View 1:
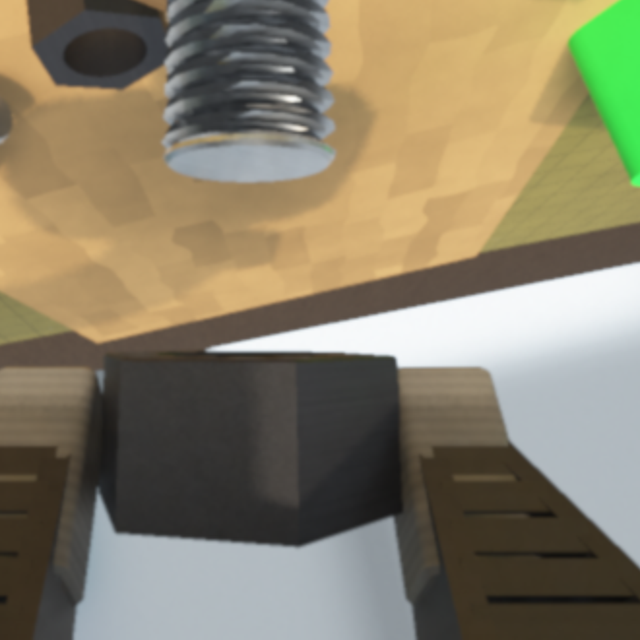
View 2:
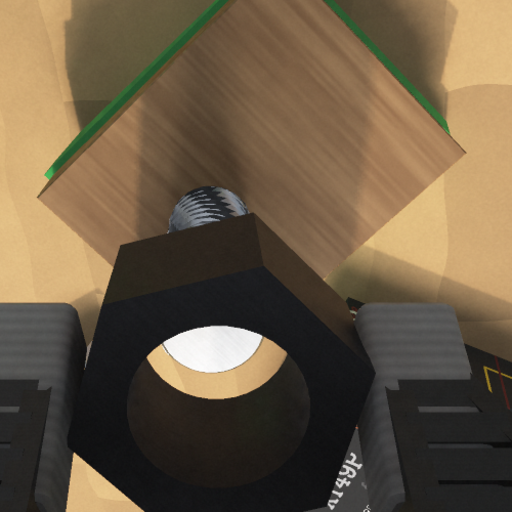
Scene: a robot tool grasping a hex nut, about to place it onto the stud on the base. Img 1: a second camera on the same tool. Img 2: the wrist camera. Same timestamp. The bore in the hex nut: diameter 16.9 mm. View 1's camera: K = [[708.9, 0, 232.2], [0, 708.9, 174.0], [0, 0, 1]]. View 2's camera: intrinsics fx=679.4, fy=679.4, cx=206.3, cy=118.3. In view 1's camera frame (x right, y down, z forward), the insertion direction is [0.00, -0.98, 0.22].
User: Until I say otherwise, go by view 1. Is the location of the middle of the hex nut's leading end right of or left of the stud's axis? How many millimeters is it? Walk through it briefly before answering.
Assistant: Leading end at (243, 353), stud at (248, 165)
Gap along the axis ≈ 16.9 mm
Pushed straight on, it lands at (242, 185)
Its miss has a component of 5.9 px left
Scale that way ≈ 10.28 px/mm
Offset = 5.9 / 10.28 = 0.6 mm
Answer: 0.6 mm left
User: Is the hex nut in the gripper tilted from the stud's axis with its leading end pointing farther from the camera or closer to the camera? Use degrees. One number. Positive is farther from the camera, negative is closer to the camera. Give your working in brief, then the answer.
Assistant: If it were straight, the hex nut would be seen about 92° from end-on
It's seen about 92° from end-on
Its back end leans 92 - 92 = 0°
Answer: 0
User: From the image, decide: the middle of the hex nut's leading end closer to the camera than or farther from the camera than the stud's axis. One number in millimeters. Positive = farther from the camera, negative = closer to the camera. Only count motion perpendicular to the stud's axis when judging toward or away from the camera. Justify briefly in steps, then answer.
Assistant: View 1: leading end at (243, 353), stud at (248, 165)
View 2: leading end at (216, 332), stud at (211, 325)
Let g be the gap along the axis, d the offset away from view 1's camera, and s the offset to the right in view 1
s ≈ -0.6 mm
In view 1 it looks 18.4 mm out along the axis: 0.97 g + 0.23 d = 18.4
In view 2 it looks 0.7 mm out along the axis: 0.49 g - 0.87 d = 0.7
Solving: g = 16.9 mm, d = 8.7 mm
Answer: +8.7
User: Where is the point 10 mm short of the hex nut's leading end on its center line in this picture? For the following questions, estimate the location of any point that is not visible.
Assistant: (243, 461)
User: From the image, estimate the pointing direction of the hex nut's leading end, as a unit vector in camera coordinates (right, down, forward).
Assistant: [0.00, -0.98, 0.22]
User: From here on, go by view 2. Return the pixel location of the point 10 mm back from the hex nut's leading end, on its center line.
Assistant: (217, 385)
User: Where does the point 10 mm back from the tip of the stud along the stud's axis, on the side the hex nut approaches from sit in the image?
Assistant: (212, 367)
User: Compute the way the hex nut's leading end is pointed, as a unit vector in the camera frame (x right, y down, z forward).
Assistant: [0.00, -0.22, 0.98]
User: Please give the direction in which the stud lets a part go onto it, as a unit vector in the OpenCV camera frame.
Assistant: [0.00, -0.22, 0.98]
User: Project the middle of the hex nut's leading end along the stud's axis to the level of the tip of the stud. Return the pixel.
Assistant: (214, 266)
